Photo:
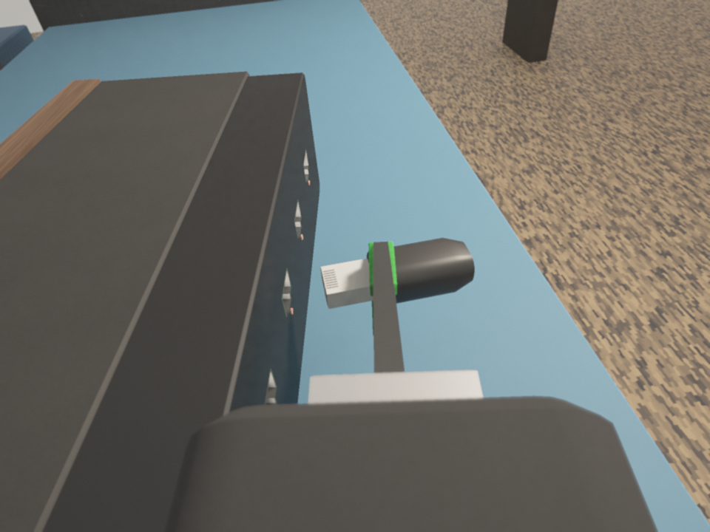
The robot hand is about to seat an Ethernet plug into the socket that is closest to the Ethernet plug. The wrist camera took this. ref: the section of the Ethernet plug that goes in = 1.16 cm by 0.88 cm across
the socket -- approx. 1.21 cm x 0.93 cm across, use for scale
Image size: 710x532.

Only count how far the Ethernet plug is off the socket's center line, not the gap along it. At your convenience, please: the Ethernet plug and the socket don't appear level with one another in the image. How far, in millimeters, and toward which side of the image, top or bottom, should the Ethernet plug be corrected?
Toward the bottom, 0.8 mm
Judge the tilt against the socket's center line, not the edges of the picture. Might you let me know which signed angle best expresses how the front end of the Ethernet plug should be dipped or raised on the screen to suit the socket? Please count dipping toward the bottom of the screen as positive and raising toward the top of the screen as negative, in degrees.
-8.1°
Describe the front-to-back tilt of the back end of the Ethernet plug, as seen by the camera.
Leaning away from the camera
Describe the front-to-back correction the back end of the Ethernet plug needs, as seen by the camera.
Leaning toward the camera
